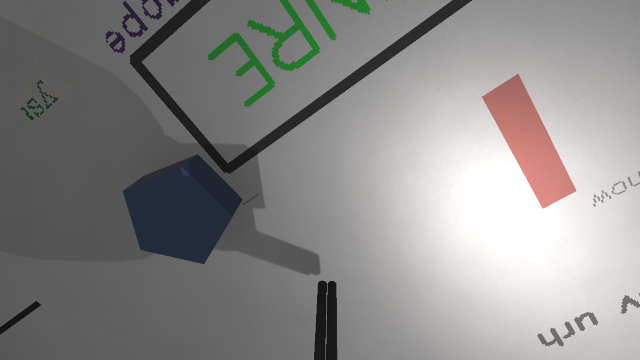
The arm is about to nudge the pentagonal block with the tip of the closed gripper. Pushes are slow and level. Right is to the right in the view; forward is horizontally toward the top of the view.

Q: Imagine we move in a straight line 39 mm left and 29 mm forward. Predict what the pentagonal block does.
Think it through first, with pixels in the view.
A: The push goes from (327, 288) to (210, 213).
In the view, it goes mostly left.
The center of mass is at (184, 210). Projected to the push's height, it's at (181, 213).
The push's line passes above the center of mass.
Pushing left, above the center of mass, turns it counterclockwise.
Answer: It slides, and turns counterclockwise by about 20° (seen from above).

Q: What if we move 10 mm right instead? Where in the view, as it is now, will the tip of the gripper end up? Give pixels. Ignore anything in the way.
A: (355, 289)
